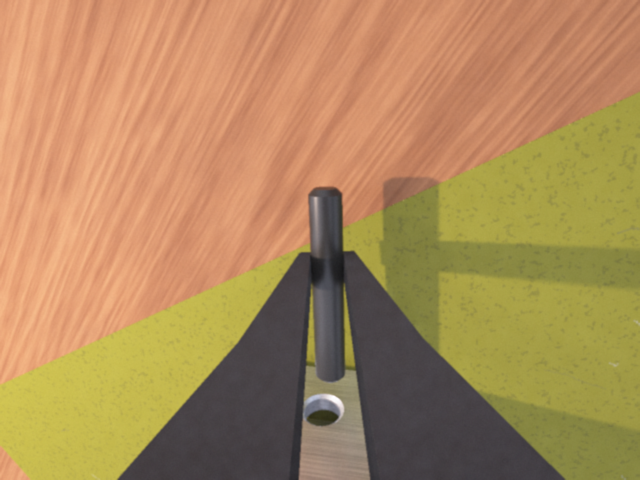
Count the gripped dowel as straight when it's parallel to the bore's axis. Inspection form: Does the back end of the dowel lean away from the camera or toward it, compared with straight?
The back end leans 3° away from the camera.

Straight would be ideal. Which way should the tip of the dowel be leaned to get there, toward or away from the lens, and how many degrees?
Away from the lens, 3°

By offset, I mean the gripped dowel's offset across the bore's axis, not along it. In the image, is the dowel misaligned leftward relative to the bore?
No

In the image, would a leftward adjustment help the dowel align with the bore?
Yes

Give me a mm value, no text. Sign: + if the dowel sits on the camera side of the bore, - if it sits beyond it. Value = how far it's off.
-5
